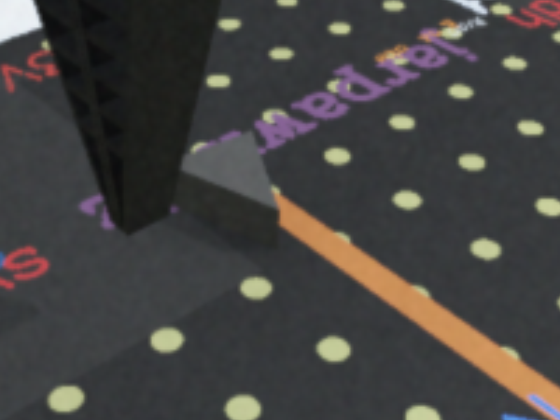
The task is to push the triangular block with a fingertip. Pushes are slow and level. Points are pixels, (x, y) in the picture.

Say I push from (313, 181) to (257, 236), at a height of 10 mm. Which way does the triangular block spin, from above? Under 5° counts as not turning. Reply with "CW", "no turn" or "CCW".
CW
